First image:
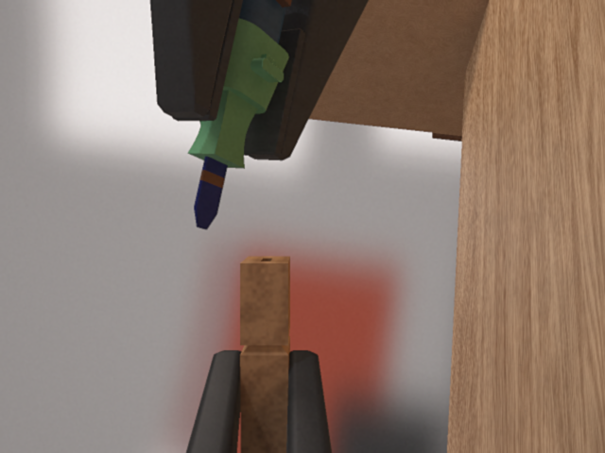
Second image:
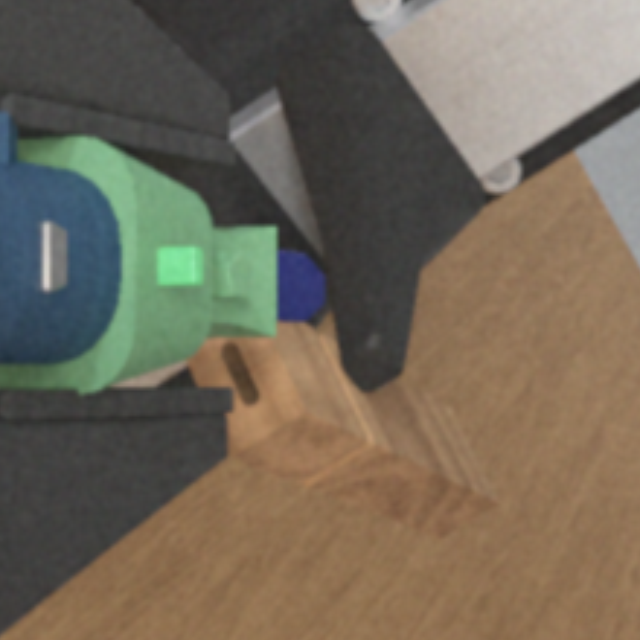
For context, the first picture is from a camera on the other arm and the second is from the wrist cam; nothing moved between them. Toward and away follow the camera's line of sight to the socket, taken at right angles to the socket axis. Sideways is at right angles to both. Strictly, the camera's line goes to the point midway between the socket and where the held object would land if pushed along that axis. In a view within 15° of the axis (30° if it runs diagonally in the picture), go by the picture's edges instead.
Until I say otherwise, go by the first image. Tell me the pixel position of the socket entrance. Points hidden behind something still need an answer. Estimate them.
(266,259)

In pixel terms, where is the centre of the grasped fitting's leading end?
(201,228)

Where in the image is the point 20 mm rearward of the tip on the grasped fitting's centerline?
(229,103)

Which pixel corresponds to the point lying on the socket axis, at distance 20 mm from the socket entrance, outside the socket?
(266,127)

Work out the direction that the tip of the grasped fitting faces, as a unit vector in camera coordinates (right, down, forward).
[-0.19, 0.97, -0.11]

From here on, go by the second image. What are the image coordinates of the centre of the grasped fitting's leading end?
(321,289)

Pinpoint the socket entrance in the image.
(239,373)

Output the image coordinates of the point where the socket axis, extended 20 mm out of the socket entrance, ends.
(96,304)

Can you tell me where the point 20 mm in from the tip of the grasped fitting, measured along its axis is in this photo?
(155,275)

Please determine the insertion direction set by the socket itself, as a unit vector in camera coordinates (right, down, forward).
[0.29, 0.24, 0.93]

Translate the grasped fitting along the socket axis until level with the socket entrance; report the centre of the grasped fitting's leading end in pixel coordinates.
(348,306)

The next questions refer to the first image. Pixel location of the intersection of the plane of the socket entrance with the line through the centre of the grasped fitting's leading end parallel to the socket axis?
(202,259)

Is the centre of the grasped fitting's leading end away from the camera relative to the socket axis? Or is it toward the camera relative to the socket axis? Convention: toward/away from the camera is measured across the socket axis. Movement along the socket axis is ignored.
away

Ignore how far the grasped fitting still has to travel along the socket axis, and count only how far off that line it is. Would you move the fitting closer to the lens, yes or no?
Yes

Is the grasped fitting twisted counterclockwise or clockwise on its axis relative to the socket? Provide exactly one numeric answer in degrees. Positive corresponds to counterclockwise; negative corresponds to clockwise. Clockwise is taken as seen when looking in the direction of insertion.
-32.7

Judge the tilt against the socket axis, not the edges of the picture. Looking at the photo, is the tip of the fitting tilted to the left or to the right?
To the left.

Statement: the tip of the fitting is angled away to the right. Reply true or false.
false

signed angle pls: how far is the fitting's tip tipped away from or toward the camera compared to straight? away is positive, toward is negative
-6.7°

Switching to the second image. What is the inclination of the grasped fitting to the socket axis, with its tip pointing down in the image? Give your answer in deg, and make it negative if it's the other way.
-13.8

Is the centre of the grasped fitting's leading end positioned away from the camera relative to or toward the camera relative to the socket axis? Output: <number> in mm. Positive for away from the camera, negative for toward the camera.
-5.3

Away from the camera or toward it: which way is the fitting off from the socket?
toward
